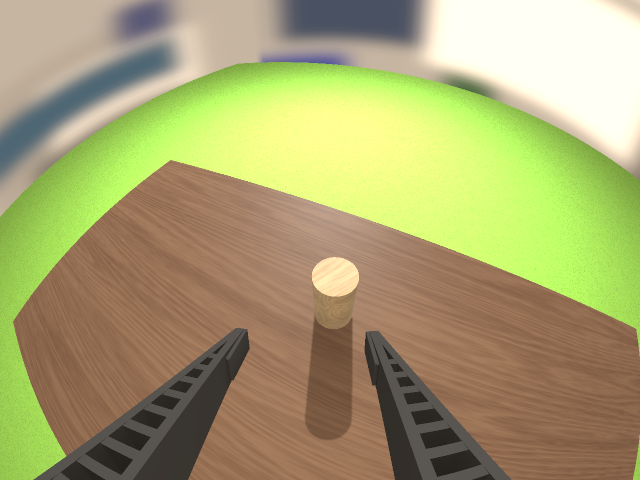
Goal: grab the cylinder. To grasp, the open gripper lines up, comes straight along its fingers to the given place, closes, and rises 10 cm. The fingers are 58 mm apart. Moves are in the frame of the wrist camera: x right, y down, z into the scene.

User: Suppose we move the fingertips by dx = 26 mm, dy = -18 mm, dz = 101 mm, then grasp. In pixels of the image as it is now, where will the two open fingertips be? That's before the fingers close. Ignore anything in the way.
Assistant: [308, 277] and [375, 277]

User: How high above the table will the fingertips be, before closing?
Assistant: 65 mm

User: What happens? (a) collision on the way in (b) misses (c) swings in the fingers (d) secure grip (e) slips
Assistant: d
